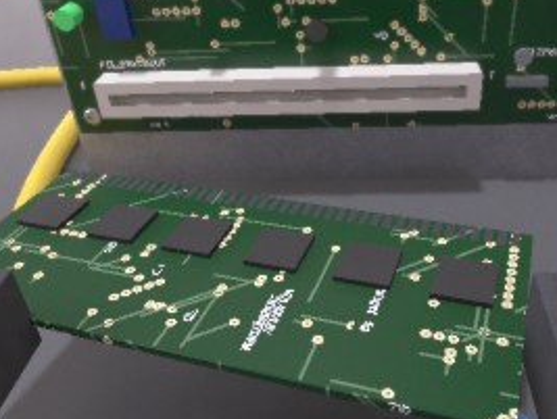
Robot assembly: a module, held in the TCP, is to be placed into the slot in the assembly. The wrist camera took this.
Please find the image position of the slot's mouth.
(285, 96)

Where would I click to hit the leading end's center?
(275, 201)

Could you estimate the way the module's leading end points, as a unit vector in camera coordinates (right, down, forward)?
[0.31, -0.56, 0.77]

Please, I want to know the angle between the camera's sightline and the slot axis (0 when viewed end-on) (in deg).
24

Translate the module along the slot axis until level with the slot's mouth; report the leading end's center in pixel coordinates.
(298, 91)

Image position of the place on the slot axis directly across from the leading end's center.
(257, 207)

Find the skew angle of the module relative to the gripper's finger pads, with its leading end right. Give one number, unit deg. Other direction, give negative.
15

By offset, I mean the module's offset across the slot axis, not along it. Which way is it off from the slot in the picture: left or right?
Right

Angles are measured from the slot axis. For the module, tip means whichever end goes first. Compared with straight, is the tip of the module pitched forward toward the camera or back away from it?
The tip is pitched forward toward the camera.

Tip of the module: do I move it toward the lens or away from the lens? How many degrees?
Away from the lens, 5°

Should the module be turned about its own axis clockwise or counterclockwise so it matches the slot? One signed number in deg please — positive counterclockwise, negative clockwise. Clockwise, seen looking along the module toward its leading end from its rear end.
0

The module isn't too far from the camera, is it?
No, it isn't.

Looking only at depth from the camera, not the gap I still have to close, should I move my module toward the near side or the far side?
Toward the far side.

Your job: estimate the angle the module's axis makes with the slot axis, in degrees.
16
